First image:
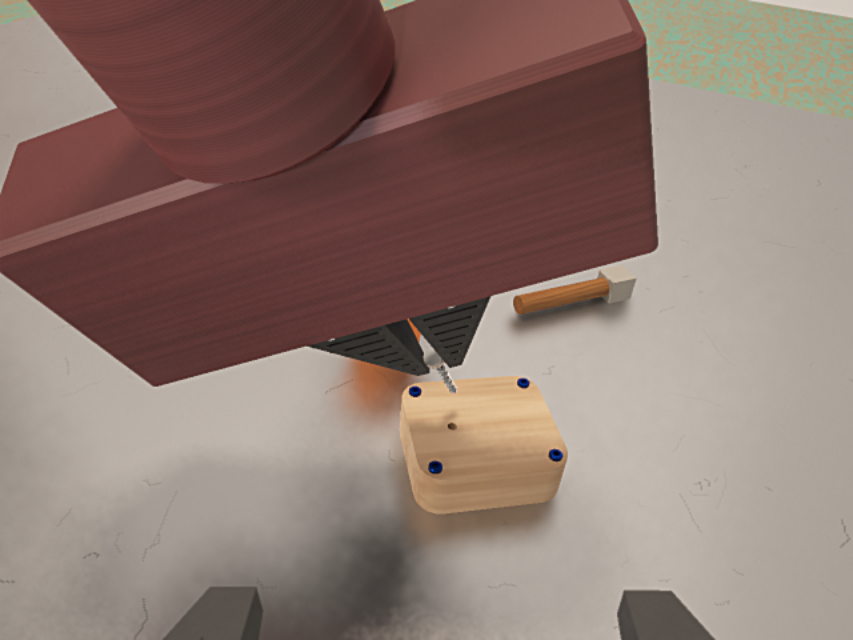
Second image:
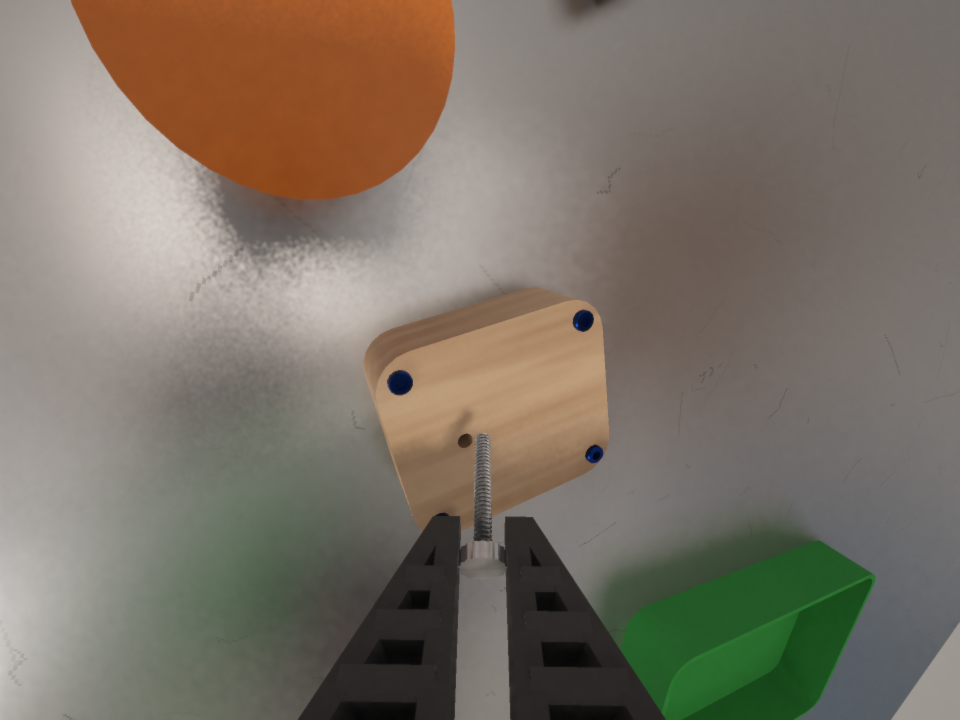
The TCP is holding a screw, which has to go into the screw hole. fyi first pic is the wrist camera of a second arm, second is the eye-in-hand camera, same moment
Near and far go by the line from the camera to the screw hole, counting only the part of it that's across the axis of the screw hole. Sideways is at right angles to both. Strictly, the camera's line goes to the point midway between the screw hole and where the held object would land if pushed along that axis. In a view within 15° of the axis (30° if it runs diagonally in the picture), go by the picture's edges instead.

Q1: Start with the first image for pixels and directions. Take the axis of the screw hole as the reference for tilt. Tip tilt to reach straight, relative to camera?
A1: 22° toward the camera.

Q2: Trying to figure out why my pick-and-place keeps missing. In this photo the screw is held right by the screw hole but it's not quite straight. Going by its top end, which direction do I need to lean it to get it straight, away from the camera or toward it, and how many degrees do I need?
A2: Away from the camera, 22°

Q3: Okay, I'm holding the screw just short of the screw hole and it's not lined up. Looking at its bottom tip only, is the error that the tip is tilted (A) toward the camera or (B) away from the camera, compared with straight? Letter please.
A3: B

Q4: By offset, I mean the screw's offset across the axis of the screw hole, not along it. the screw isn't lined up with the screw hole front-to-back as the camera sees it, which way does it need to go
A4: forward, toward the camera

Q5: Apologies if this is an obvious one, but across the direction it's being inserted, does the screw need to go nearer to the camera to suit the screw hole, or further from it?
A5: nearer

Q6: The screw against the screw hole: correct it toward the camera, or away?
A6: toward the camera

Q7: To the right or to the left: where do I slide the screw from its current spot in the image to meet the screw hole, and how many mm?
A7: To the right, 1.5 mm

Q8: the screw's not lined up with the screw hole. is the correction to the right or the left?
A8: to the right

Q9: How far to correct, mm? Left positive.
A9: -1.5 mm

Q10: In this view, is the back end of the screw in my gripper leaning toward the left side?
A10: Yes

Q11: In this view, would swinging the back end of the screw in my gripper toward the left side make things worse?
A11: Yes
